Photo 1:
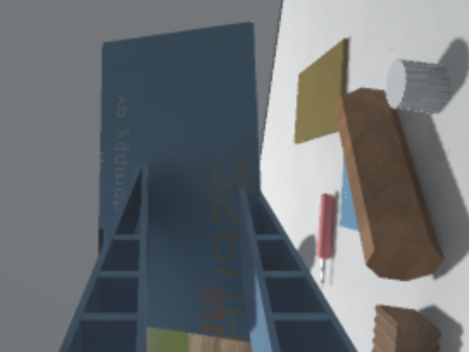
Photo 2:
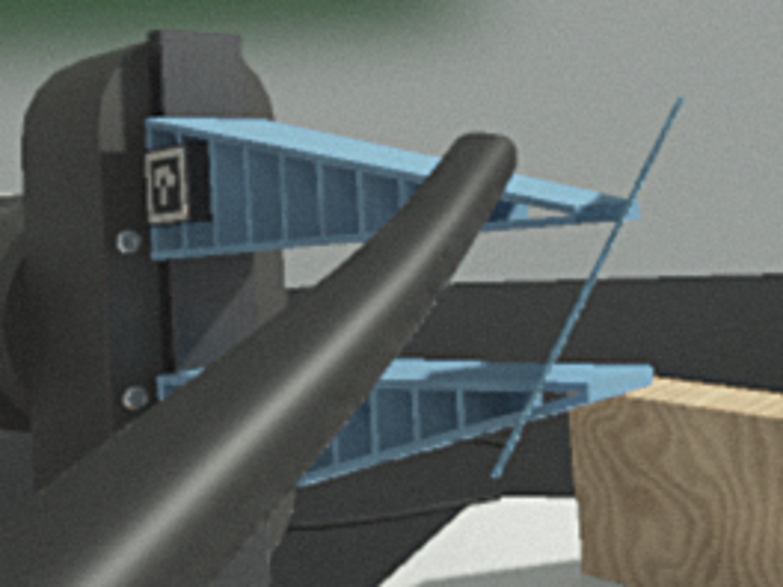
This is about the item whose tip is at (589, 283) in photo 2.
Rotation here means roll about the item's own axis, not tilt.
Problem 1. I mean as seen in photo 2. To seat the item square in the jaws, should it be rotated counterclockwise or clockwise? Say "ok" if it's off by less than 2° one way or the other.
Counterclockwise
